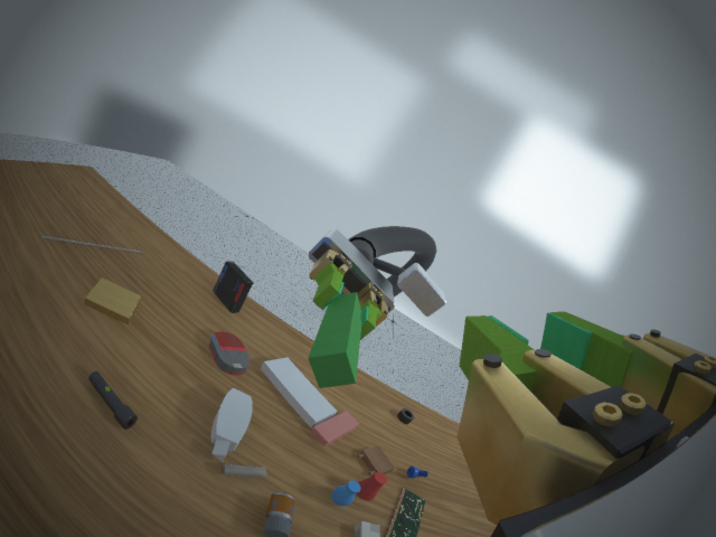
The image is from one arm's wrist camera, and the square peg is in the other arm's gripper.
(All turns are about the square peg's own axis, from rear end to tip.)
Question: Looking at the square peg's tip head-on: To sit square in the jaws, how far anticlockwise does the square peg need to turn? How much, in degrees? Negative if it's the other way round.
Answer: 31

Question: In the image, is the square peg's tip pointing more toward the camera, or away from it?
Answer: toward

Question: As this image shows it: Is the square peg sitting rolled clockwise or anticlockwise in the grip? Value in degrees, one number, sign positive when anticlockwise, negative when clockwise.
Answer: -31

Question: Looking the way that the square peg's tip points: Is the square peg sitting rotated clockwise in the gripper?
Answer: no
